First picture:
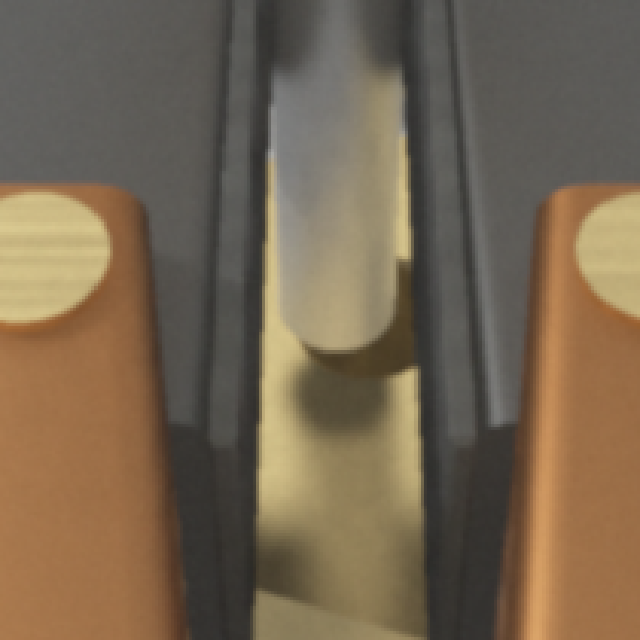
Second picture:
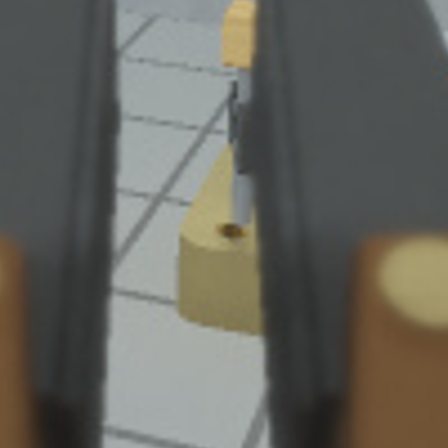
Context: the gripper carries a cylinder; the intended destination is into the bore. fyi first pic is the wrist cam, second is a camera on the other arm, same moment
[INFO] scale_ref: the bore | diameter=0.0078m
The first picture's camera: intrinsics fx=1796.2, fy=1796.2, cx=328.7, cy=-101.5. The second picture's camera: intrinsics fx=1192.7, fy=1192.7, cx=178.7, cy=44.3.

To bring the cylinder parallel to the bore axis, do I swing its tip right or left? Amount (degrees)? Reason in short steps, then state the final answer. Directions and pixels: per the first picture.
Tip at (336, 302)
20 mm back along its center line: (337, 24)
If it were straight, that would be at (322, 26)
The difference has a component of 15.4 px right
At about 22.33 px/mm, that's 15.4 / 22.33 = 0.7 mm
Its back end leans asin(0.7 / 20) = 2° that way, so its tip points left
Final answer: 2° right

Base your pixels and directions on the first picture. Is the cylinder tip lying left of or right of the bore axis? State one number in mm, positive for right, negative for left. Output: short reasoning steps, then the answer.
Tip at (336, 302), bore at (369, 313)
Gap along the axis ≈ 3.9 mm
Pushed straight in, it lands at (338, 347)
Its miss has a component of 32.3 px left
Scale that way ≈ 18.59 px/mm
Offset = 32.3 / 18.59 = 1.7 mm
Final answer: -1.7

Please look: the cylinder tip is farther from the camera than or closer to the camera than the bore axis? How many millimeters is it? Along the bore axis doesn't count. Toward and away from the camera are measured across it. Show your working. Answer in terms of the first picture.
The first picture: tip at (336, 302), bore at (369, 313)
The second picture: tip at (241, 220), bore at (231, 230)
Let g be the gap along the axis, d the offset away from the first picture's camera, and s the offset to the right in the first picture
s ≈ -1.7 mm
In the first picture it looks 0.6 mm out along the axis: 0.6 g + 0.8 d + 0.01 s = 0.6
In the second picture it looks 2.7 mm out along the axis: 0.87 g - 0.08 d + 0.48 s = 2.7
Solving: g = 3.8 mm, d = -2.1 mm
Final answer: 2.1 mm closer
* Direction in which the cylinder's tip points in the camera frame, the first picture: [0.00, 0.77, 0.64]
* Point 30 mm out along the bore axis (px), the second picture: (239, 121)
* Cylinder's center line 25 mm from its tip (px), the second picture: (247, 127)
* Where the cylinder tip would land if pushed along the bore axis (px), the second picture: (240, 233)
